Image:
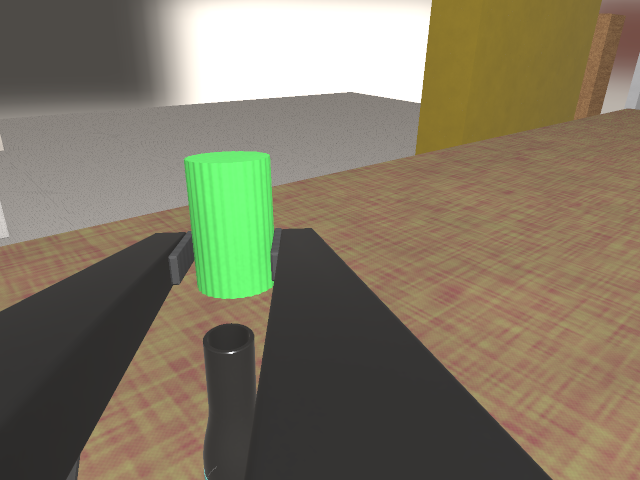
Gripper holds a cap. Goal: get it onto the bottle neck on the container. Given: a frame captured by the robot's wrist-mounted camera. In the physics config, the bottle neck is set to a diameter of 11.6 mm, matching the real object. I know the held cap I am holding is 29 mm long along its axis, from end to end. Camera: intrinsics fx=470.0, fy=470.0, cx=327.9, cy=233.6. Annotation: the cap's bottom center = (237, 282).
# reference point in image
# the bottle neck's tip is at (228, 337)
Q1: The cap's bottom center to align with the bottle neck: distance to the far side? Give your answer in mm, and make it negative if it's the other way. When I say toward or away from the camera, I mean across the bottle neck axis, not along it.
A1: -5.2

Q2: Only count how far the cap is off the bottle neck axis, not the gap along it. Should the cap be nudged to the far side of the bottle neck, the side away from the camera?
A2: No

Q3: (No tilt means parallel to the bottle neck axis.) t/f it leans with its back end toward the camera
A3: false
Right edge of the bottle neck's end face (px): (254, 334)
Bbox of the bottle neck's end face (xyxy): [202, 322, 254, 353]
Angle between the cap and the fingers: 90°
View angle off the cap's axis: 67°
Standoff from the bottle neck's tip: 11.2 mm
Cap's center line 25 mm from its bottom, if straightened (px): (232, 177)
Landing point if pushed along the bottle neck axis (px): (239, 323)
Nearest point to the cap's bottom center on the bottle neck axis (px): (226, 294)
